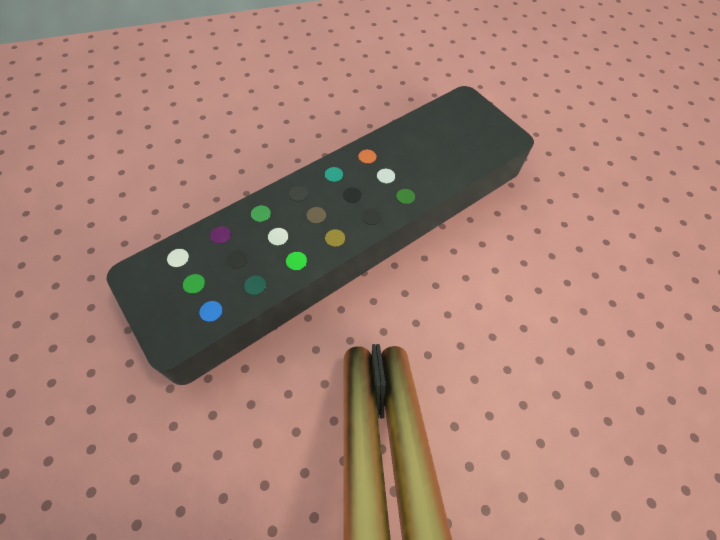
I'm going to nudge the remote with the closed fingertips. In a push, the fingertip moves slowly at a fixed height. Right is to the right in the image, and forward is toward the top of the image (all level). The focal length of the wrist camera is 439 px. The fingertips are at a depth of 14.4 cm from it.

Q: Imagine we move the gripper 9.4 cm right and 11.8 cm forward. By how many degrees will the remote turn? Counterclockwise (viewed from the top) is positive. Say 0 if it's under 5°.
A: 0

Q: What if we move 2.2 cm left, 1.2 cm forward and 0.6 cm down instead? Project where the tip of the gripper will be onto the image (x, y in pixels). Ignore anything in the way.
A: (311, 331)

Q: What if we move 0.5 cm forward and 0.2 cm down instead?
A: (374, 348)

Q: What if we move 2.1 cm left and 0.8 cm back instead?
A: (309, 382)

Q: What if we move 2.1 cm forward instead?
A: (374, 300)

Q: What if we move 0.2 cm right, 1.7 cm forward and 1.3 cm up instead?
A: (382, 297)

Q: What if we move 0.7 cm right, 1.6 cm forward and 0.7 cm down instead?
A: (392, 322)

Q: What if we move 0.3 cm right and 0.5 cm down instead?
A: (383, 364)
